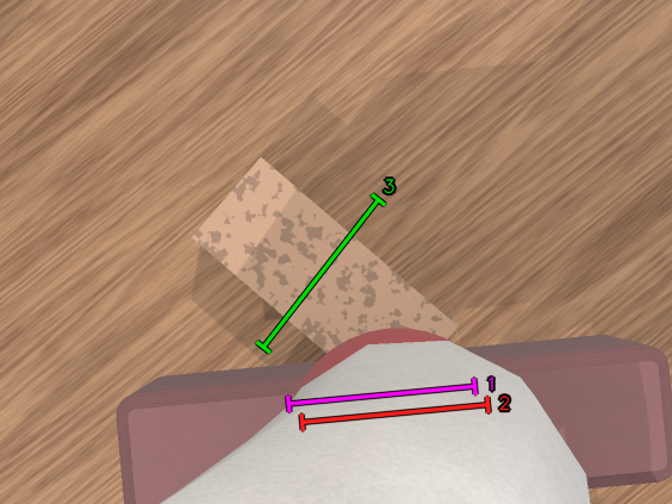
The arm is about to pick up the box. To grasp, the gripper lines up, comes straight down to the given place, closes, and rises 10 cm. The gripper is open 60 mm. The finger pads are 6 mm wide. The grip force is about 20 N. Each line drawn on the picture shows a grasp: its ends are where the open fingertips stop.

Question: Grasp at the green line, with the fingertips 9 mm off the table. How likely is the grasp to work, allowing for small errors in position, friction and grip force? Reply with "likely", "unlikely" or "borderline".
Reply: likely
